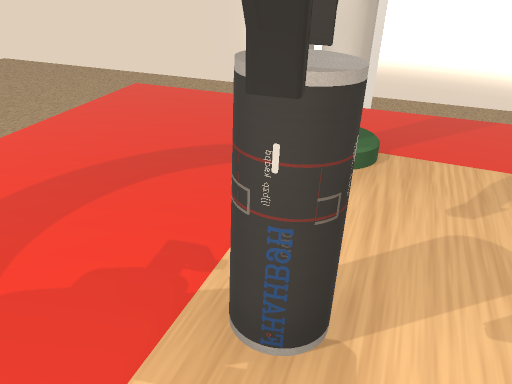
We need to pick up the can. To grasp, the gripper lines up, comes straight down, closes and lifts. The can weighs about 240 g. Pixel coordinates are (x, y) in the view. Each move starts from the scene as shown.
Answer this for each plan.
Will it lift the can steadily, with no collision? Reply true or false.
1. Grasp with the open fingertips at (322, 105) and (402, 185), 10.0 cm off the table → false
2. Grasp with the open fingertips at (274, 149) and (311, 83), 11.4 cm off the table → true
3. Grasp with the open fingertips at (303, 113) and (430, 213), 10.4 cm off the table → false
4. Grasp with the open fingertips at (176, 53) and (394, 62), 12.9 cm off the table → false
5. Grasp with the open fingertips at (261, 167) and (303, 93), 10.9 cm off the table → true
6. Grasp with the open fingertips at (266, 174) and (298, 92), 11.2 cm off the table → true
